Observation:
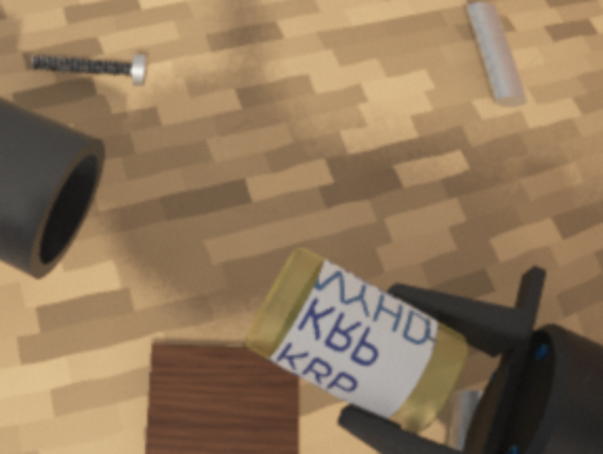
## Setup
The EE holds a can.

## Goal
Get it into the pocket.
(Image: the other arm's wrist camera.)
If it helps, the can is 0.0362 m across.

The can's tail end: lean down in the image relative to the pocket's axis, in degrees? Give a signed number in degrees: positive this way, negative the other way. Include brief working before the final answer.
Leading end at (270, 294)
50 mm back along its center line: (402, 367)
If it were straight, that would be at (408, 355)
The difference has a component of 13.5 px down in the image
At about 3.16 px/mm, that's 13.5 / 3.16 = 4.3 mm
Its tail end leans asin(4.3 / 50) = 5° that way, so its leading end points up in the image
So: 5
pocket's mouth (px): (69, 209)
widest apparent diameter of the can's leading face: 101 px
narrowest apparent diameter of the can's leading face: 5 px
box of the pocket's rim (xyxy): [39, 154, 97, 264]
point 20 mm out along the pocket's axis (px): (123, 234)
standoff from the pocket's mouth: 71.8 mm
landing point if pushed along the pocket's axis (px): (71, 204)
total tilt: 5 deg
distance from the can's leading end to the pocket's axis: 2.1 mm
